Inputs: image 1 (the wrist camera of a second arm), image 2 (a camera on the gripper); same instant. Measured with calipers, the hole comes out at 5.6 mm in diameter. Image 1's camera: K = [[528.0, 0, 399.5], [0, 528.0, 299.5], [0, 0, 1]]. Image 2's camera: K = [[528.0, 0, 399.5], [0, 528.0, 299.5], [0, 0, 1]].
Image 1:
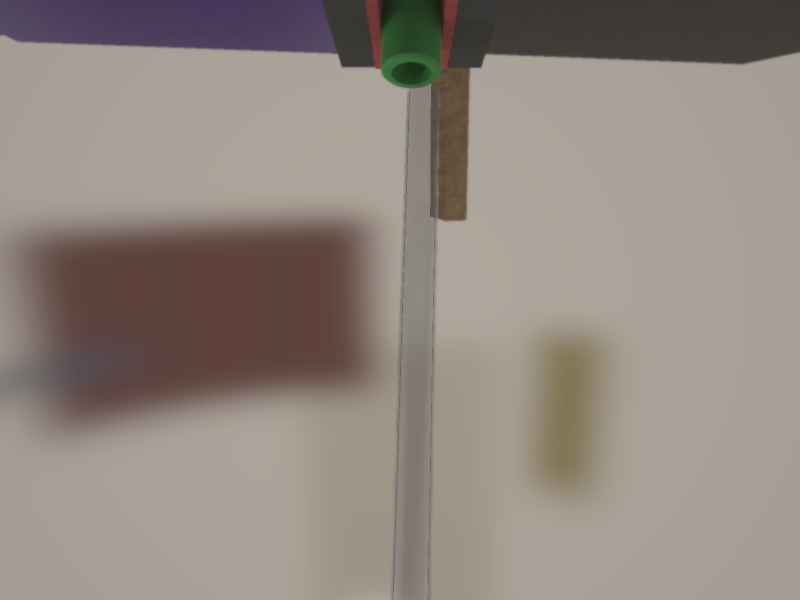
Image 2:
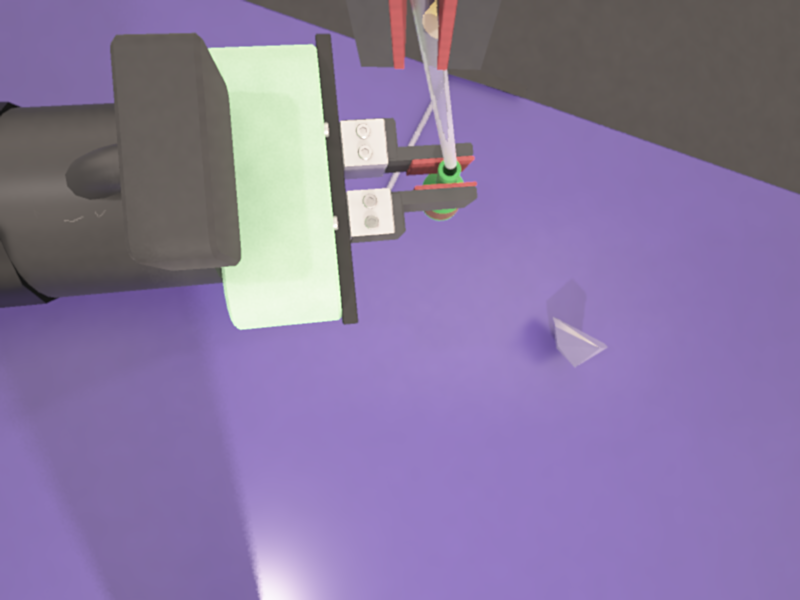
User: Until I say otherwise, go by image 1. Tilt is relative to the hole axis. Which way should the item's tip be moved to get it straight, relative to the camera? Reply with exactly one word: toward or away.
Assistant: toward

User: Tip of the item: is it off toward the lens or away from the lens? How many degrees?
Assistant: Away from the lens, 6°

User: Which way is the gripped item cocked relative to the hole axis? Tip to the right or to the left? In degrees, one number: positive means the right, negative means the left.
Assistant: 1

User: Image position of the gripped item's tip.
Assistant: (423, 93)

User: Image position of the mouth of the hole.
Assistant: (411, 73)

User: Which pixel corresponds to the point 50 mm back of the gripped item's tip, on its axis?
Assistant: (413, 472)

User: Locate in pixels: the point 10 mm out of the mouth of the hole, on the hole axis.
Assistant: (410, 142)

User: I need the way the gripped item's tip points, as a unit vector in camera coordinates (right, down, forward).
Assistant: [0.03, -0.97, 0.24]

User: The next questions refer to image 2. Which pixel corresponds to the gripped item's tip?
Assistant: (450, 162)

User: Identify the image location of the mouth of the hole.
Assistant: (449, 169)

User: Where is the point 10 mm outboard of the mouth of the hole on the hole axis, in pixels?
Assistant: (451, 162)

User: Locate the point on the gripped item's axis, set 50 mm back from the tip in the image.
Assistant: (444, 123)

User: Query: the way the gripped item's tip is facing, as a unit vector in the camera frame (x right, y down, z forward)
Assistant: [0.13, -0.04, 0.99]

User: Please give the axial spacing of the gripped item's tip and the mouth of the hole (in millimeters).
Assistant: 2.8 mm

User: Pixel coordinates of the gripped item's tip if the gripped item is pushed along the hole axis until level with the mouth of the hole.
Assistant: (450, 164)

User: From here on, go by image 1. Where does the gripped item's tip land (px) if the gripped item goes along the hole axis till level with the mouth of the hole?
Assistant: (423, 74)

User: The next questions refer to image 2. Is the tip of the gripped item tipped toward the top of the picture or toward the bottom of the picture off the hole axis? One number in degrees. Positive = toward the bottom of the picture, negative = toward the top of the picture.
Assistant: -2

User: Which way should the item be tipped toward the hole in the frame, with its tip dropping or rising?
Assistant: dropping
